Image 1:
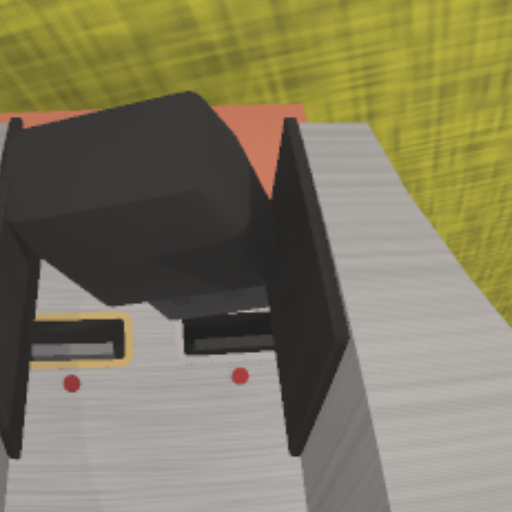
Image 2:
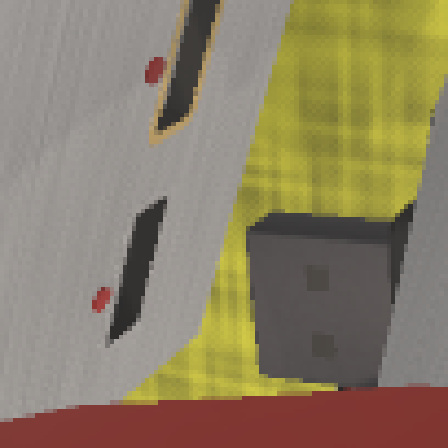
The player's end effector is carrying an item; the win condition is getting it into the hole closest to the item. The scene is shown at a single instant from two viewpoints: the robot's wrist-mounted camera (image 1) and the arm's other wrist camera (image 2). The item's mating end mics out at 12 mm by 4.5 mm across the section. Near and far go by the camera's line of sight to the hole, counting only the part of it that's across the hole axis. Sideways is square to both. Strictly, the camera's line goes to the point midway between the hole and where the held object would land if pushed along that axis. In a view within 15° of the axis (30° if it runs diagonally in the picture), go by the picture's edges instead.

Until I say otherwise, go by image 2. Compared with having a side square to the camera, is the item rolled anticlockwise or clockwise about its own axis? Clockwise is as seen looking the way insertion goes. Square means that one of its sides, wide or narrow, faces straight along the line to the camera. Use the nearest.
anticlockwise
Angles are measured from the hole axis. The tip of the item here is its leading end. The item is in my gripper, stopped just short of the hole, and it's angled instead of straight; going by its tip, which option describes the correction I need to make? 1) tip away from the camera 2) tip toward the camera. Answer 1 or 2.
2
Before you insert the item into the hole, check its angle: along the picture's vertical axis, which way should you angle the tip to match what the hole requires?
Up
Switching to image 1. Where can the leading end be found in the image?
(222, 294)
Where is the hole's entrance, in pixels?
(235, 333)
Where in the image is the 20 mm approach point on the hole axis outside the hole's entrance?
(262, 271)
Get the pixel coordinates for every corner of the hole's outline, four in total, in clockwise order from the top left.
(181, 316), (285, 309), (290, 349), (184, 356)
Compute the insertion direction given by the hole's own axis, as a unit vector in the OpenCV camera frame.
[-0.01, 0.52, 0.85]
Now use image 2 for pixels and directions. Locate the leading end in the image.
(263, 293)
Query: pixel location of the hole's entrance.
(136, 271)
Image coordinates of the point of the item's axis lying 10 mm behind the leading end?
(387, 306)
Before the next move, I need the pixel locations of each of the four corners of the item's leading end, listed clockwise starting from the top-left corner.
(243, 228), (270, 209), (283, 353), (257, 377)
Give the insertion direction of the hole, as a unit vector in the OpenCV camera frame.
[-0.90, -0.39, 0.18]
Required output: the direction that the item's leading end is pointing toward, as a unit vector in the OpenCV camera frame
[-0.96, -0.04, 0.29]
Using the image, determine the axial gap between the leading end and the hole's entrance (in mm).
10.0 mm
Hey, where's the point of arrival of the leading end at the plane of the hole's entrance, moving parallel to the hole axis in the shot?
(152, 237)
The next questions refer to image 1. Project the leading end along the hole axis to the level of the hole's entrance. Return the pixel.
(213, 322)
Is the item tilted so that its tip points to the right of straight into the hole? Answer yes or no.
yes
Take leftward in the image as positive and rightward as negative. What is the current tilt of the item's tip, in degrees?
-20°
